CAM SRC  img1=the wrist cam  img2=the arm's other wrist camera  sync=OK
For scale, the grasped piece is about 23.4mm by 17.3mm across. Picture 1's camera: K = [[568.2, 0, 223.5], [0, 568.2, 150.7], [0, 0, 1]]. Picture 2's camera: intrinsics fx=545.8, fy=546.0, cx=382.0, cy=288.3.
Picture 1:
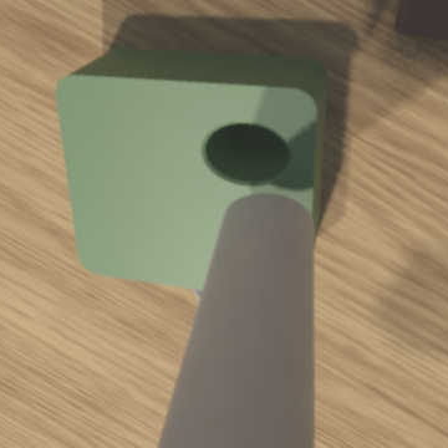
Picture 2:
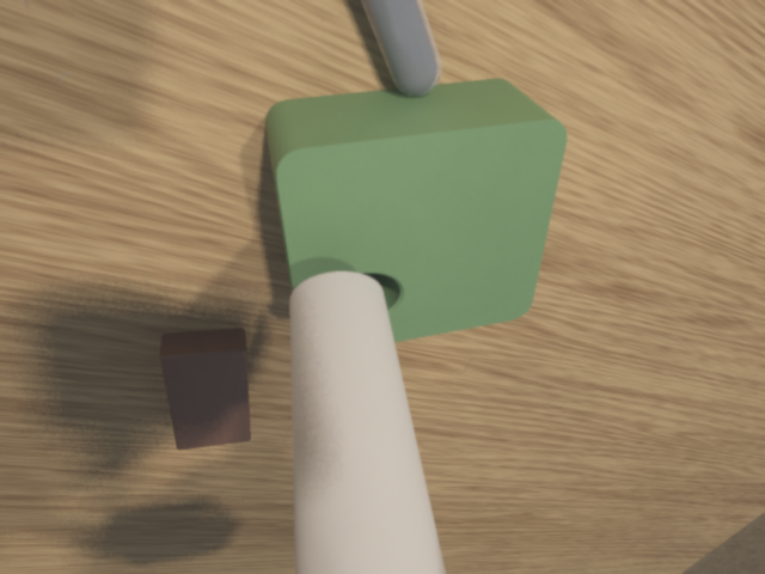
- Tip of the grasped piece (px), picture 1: [268, 223]
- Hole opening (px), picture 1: [246, 154]
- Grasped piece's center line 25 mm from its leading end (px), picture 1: [259, 281]
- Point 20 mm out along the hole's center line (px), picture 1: [228, 187]
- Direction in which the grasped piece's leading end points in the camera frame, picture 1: [0.14, -0.39, 0.91]
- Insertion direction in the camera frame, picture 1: [0.24, -0.40, 0.89]
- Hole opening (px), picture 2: [361, 300]
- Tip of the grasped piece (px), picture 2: [337, 298]
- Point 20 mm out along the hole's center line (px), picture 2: [377, 348]
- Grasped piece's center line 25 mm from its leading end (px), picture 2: [346, 374]
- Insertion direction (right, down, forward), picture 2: [-0.24, -0.61, 0.75]
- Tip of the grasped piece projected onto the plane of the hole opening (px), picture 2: [328, 268]
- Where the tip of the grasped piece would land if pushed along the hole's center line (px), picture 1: [276, 199]

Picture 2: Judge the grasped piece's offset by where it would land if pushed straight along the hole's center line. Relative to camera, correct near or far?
Far

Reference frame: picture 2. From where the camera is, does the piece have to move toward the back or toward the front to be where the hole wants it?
back

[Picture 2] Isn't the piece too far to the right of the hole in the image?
No

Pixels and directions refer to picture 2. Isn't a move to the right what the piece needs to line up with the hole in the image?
Yes

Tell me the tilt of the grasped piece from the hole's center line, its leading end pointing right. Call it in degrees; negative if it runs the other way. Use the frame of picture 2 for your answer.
5.9

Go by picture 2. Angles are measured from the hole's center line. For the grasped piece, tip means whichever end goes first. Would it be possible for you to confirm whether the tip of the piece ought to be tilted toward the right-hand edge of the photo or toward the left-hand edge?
It ought to be tilted toward the left-hand edge.
